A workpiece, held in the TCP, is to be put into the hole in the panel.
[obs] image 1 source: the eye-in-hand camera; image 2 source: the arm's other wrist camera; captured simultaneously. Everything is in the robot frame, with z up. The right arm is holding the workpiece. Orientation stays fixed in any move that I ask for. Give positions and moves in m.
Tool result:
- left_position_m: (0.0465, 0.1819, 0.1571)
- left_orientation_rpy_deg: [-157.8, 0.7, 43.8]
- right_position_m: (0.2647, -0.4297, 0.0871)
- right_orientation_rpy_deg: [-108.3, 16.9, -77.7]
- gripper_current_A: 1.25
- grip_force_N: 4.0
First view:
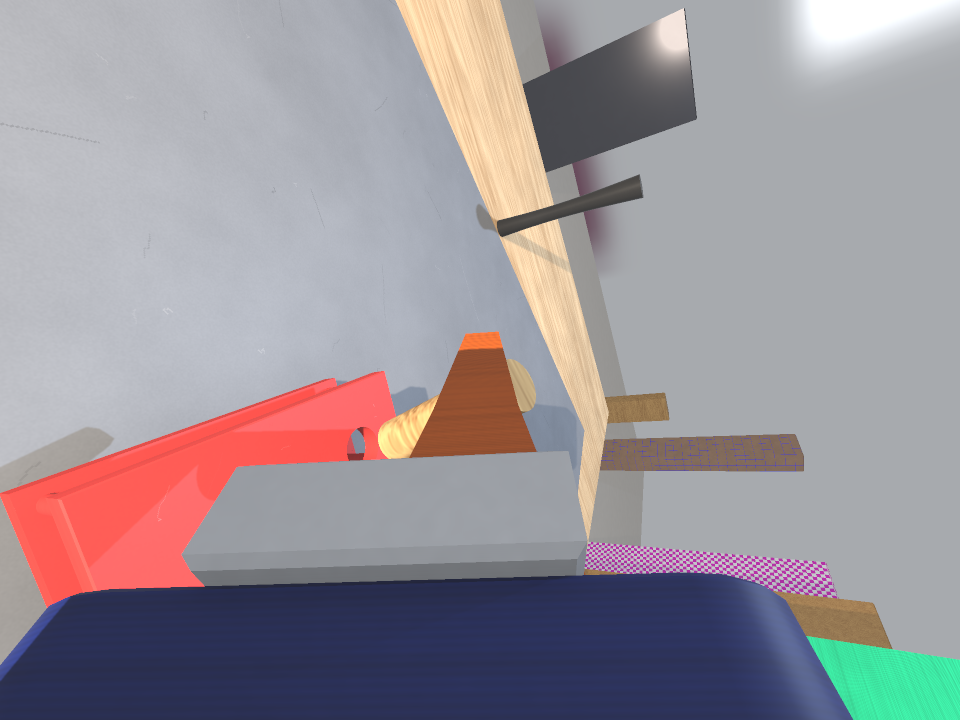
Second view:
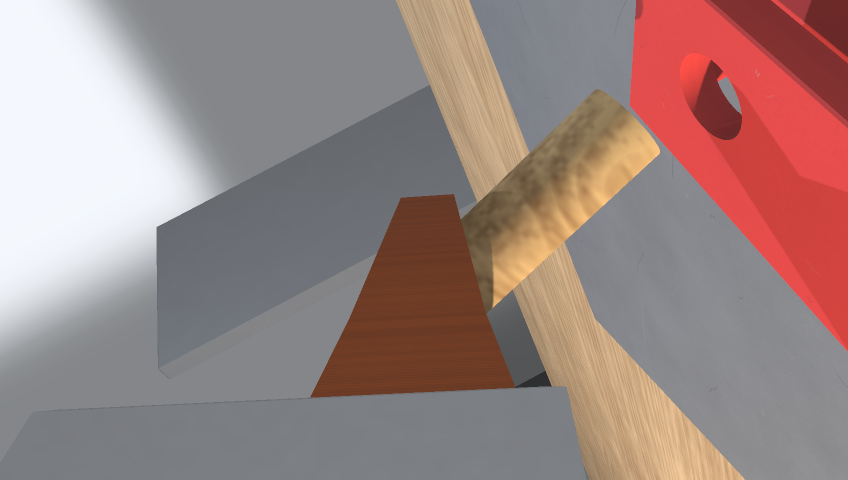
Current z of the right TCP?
0.0871
